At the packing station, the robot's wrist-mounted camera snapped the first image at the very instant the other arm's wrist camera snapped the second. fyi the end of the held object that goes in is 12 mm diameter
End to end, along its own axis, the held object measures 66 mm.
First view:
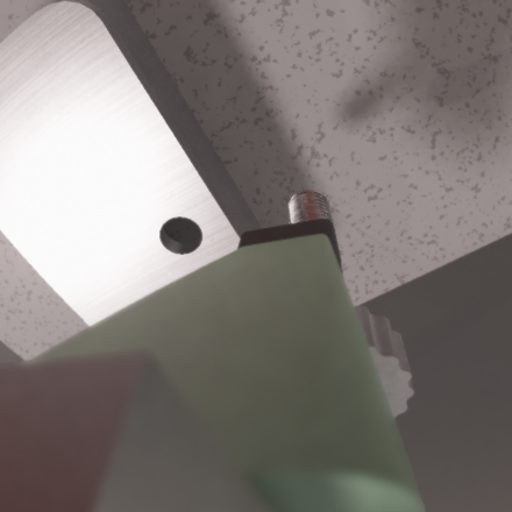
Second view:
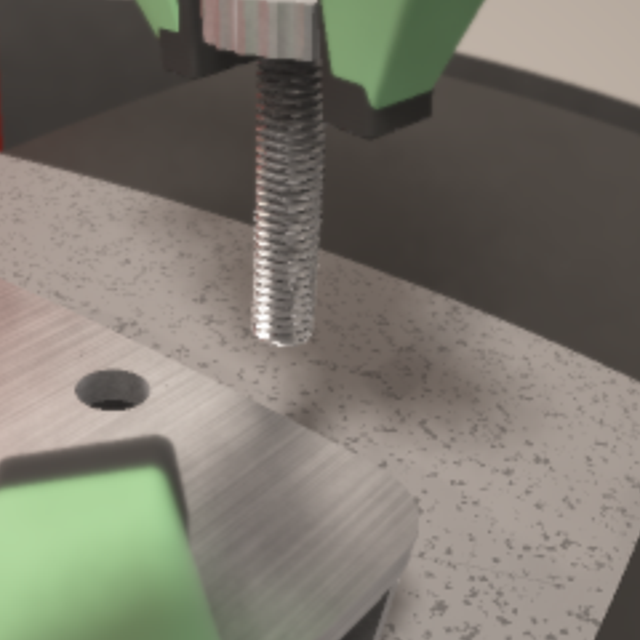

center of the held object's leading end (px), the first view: (309, 206)
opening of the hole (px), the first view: (180, 236)
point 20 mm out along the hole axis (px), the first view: (171, 276)
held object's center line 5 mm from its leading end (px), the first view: (310, 215)
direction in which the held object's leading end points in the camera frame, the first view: [-0.04, -0.68, 0.73]
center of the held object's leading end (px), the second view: (282, 331)
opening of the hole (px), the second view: (112, 389)
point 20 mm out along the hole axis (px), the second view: (112, 285)
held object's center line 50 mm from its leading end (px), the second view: (292, 79)
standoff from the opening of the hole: 1 mm
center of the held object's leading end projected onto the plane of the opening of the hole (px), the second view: (282, 334)
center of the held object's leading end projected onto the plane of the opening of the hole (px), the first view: (309, 206)

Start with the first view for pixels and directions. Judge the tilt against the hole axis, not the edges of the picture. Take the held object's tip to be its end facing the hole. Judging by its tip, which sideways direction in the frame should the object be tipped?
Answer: Left

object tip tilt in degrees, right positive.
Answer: 4

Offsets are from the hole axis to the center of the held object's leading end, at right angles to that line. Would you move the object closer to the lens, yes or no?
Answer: No

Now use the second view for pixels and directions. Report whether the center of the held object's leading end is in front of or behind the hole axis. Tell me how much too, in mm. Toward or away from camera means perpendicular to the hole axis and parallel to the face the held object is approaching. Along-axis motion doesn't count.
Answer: behind, 24 mm
